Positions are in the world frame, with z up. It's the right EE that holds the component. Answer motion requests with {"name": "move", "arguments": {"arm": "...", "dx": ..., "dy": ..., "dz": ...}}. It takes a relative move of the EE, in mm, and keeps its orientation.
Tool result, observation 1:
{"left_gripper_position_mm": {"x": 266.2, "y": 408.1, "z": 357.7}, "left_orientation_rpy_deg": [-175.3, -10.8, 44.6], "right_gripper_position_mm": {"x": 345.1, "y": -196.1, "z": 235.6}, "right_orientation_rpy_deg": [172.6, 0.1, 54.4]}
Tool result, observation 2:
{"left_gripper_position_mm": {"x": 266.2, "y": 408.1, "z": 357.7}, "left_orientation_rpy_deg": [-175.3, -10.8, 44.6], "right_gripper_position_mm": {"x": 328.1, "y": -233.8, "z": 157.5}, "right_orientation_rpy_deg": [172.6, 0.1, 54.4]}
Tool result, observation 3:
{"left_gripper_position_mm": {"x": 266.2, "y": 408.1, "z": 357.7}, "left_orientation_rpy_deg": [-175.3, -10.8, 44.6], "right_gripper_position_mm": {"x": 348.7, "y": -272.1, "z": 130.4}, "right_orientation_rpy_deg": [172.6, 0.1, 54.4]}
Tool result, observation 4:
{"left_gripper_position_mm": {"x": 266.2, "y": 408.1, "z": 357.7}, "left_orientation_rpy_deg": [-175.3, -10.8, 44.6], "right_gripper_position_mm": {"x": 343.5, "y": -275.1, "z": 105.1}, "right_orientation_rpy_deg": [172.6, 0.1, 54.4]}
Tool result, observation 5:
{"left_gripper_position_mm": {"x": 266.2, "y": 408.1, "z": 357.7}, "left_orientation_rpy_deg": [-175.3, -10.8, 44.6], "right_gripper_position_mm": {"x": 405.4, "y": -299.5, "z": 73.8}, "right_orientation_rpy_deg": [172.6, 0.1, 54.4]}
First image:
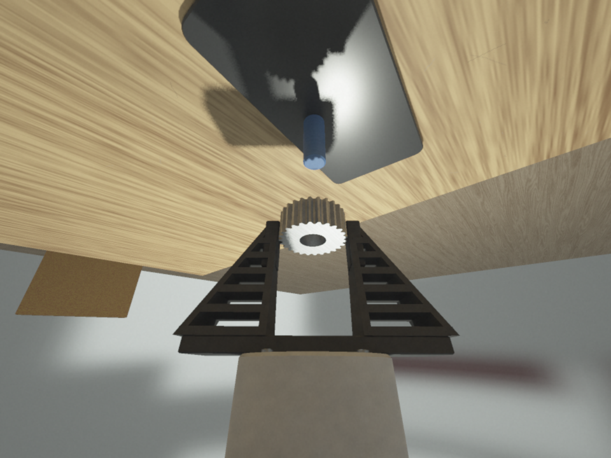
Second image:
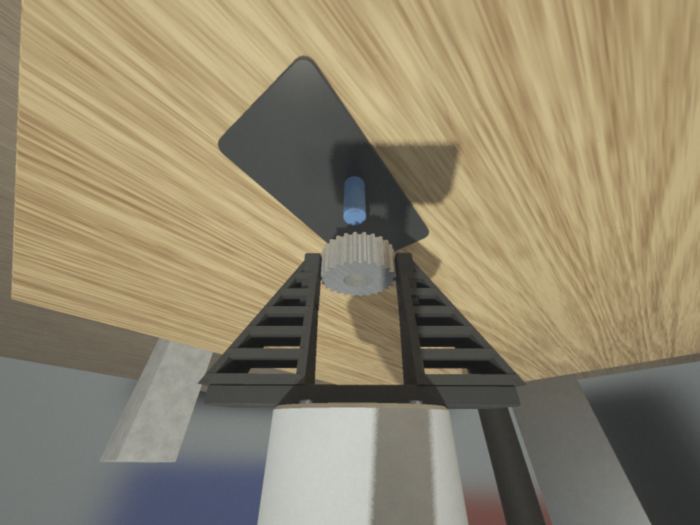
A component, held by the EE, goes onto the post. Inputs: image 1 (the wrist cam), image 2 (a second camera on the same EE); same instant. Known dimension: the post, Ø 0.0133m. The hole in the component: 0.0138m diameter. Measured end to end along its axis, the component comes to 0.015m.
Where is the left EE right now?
{"x": 266.2, "y": 408.1, "z": 357.7}
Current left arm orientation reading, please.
[-175.3, -10.8, 44.6]
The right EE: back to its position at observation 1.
{"name": "move", "arguments": {"arm": "right", "dx": -60.3, "dy": 103.4, "dz": 161.8}}
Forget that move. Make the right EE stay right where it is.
{"name": "move", "arguments": {"arm": "right", "dx": 0.0, "dy": 0.0, "dz": 0.0}}
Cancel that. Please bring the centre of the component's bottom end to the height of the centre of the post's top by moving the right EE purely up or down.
{"name": "move", "arguments": {"arm": "right", "dx": 0.0, "dy": 0.0, "dz": -32.1}}
